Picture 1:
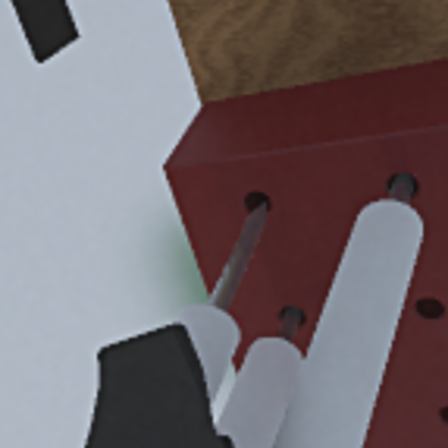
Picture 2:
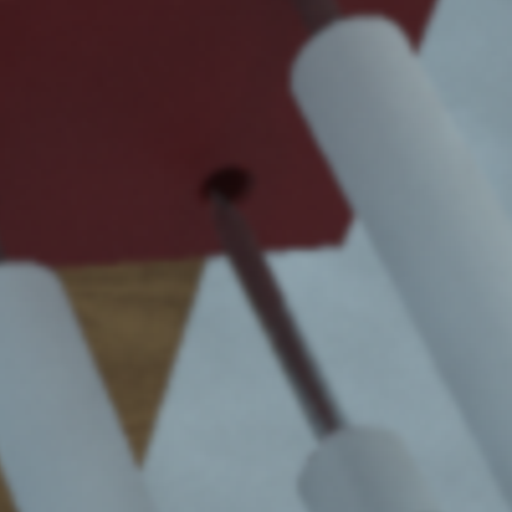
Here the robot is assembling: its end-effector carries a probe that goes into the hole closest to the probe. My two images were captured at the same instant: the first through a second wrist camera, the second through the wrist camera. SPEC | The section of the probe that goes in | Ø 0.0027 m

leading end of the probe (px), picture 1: (264, 203)
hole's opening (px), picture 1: (257, 204)
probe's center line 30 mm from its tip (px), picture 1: (202, 342)
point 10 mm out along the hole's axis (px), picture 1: (237, 244)
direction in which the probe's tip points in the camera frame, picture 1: [0.38, -0.65, 0.65]
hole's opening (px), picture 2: (226, 188)
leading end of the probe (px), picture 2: (213, 192)
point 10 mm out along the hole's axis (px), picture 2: (273, 285)
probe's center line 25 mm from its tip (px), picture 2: (337, 439)
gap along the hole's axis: 0 mm
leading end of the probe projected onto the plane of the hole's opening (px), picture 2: (212, 190)
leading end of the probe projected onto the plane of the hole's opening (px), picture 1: (264, 202)

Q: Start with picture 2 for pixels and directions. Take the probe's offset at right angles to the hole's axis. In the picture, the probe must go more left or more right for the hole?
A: More right

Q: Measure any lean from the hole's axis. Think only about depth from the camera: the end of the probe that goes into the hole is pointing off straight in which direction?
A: Away from the camera

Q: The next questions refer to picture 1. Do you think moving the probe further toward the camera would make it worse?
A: Yes
